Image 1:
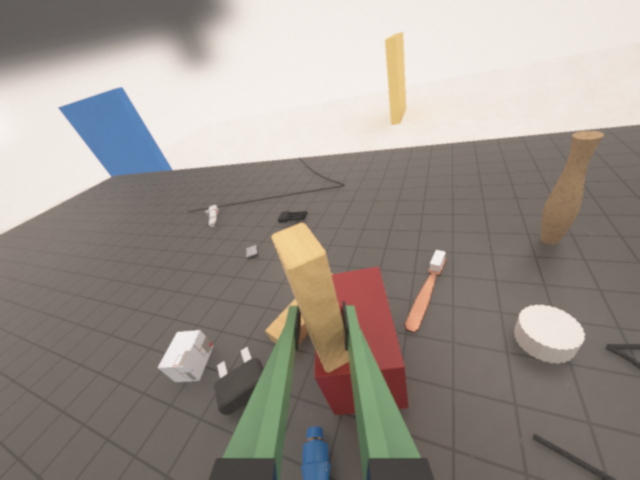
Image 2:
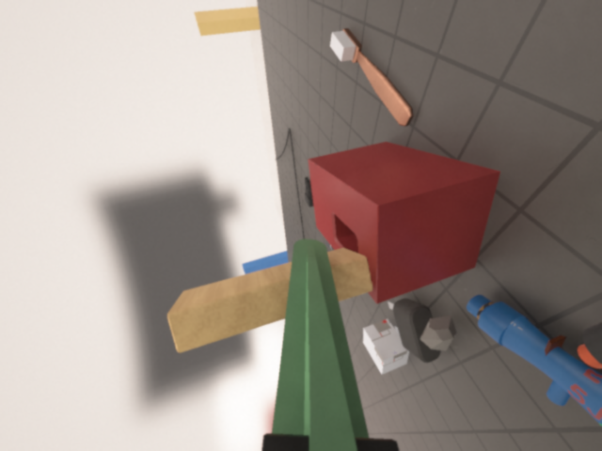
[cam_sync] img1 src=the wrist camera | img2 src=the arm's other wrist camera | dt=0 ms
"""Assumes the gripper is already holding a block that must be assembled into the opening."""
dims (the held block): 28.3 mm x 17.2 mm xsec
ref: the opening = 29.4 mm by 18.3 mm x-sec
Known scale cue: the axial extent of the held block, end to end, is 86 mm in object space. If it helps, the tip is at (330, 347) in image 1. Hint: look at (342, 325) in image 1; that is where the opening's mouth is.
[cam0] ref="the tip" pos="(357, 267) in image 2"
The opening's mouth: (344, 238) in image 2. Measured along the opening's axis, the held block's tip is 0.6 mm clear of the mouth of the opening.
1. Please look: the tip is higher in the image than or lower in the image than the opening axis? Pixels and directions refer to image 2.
lower
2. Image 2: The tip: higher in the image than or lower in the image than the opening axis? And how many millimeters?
lower, 16 mm
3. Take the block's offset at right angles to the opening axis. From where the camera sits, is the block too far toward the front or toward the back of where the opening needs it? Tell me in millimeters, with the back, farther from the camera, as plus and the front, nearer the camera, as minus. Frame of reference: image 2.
-6 mm
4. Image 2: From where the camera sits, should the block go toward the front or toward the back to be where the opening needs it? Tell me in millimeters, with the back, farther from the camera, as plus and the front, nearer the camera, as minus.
+6 mm
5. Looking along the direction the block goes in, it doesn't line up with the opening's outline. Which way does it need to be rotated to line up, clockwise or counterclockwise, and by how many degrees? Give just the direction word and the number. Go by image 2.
clockwise 23
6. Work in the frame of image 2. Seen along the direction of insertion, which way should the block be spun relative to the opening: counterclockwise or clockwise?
It should be spun clockwise.
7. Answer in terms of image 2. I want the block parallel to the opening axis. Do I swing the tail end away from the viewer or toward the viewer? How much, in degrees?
away, 1°
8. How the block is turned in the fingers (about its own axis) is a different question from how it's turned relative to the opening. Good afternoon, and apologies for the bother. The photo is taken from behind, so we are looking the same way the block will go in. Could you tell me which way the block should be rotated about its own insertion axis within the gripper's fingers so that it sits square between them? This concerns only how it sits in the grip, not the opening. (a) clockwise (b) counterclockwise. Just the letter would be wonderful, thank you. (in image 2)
a
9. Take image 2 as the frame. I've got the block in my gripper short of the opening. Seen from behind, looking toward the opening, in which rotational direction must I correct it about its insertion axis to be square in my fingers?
Clockwise
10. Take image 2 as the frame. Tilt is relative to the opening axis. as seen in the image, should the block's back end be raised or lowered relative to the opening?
it should be lowered.
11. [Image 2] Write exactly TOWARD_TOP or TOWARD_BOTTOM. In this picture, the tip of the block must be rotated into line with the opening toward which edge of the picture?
TOWARD_TOP
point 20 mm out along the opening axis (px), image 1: (336, 306)
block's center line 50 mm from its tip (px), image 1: (313, 295)
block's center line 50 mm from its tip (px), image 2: (261, 295)
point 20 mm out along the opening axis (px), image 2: (310, 248)
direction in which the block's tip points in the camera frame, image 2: [0.95, -0.23, 0.22]
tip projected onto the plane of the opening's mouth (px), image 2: (358, 266)
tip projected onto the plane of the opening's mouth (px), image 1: (330, 348)
